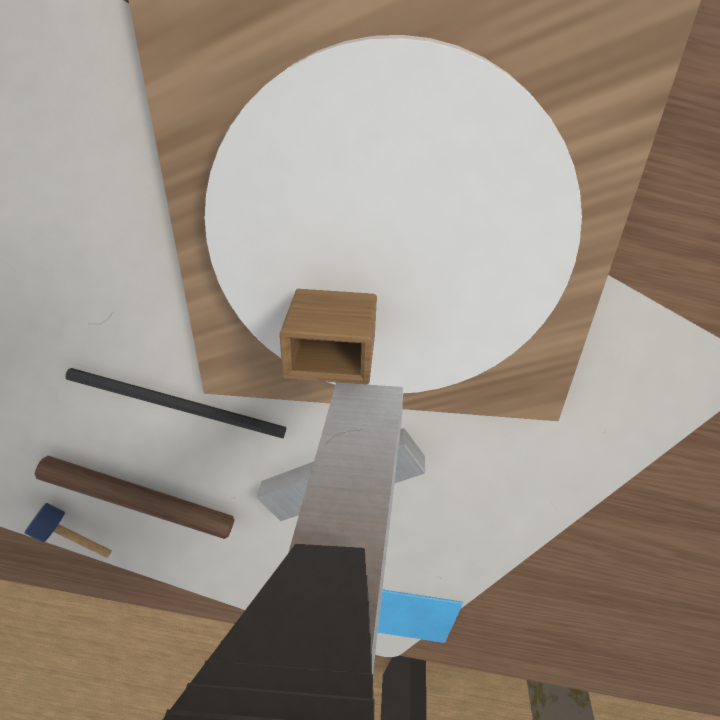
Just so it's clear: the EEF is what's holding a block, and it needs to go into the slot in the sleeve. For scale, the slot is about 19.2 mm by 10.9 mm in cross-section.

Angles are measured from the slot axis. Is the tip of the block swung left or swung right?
It's swung right.
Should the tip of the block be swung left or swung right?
It should be swung left.
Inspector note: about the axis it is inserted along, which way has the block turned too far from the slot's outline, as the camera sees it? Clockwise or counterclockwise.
counterclockwise
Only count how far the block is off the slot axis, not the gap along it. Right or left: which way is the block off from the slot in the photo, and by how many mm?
Right, 13 mm
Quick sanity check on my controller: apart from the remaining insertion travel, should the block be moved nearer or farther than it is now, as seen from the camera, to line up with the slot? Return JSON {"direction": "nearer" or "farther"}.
{"direction": "nearer"}
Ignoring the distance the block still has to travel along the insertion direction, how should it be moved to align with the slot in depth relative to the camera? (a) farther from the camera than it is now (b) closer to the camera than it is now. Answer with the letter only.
b
